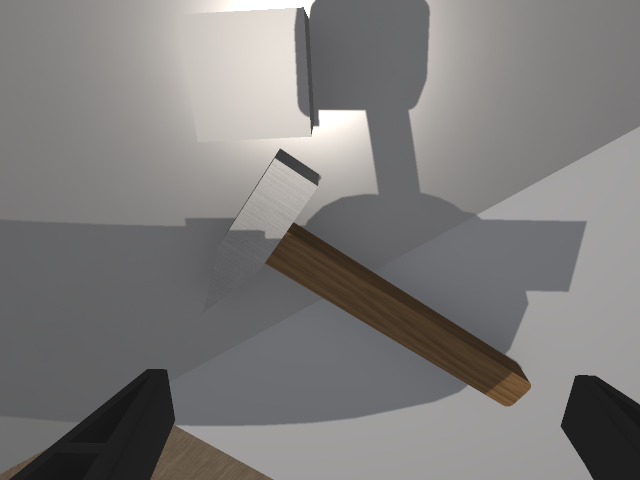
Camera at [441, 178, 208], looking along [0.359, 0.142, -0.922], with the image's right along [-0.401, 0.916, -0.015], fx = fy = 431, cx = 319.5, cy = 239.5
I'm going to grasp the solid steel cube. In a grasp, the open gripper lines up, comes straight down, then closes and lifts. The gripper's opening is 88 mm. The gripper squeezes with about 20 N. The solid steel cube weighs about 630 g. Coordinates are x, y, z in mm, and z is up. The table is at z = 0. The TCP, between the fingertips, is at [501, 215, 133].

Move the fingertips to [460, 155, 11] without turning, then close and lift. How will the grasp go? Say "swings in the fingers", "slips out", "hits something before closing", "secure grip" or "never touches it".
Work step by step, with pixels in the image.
Open fingertips: [156, 78] and [360, 80]
Their height above the table: 11 mm
Way in: clear.
The fingers overlap it by 32 mm from their tips.
Width at the pads: 43 mm
Once gripped, the pads press on it head-on.
Weight: about 630 g
Center of mass: [256, 76], 2 mm horizontally from the middle of where it's gripped
The pads can hold that.
Answer: secure grip

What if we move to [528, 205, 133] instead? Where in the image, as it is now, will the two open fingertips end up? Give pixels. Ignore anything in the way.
[99, 462] and [461, 468]

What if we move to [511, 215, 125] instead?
[170, 402] and [525, 407]

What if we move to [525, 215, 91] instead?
[193, 356] and [456, 360]

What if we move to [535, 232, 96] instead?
[227, 405] and [490, 409]

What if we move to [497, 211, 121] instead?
[175, 341] and [536, 345]
